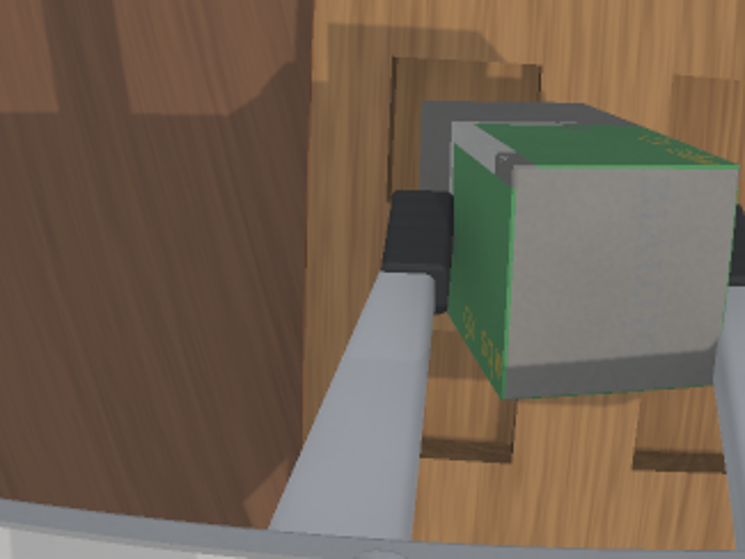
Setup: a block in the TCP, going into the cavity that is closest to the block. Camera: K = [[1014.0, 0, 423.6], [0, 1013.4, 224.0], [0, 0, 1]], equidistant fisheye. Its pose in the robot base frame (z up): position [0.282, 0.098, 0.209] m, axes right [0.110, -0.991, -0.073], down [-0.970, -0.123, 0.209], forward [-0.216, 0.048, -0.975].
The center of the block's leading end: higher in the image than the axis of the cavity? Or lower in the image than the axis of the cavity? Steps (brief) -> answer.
Tip at (499, 183), cavity at (463, 134)
Gap along the axis ≈ 35.3 mm
Pushed straight in, it lands at (499, 151)
Its miss has a component of 16.3 px toward the bottom of the picture
Scale that way ≈ 5.27 px/mm
Offset = 16.3 / 5.27 = 3.1 mm
So: lower
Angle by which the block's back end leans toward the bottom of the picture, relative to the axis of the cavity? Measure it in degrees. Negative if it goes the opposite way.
2
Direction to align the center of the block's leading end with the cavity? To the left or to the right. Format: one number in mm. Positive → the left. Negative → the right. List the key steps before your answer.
Tip at (499, 183), cavity at (463, 134)
Gap along the axis ≈ 35.3 mm
Pushed straight in, it lands at (499, 151)
Its miss has a component of 36.8 px to the right
Scale that way ≈ 5.32 px/mm
Offset = 36.8 / 5.32 = 6.9 mm
So: 6.9
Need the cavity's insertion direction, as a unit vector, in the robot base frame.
[0.00, 0.00, -1.00]
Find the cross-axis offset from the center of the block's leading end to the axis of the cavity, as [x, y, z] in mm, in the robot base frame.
[2.3, 7.2, 0.0]
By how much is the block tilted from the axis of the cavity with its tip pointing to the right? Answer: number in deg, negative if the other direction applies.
-14
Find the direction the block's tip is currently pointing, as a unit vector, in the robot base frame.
[0.01, 0.25, -0.97]
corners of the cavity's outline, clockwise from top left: (392, 56), (542, 65), (532, 212), (385, 202)
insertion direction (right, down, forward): [0.07, -0.21, 0.98]
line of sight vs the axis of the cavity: 7°
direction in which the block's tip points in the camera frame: [-0.18, -0.24, 0.96]
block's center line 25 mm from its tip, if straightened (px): (499, 215)
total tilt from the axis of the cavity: 14°
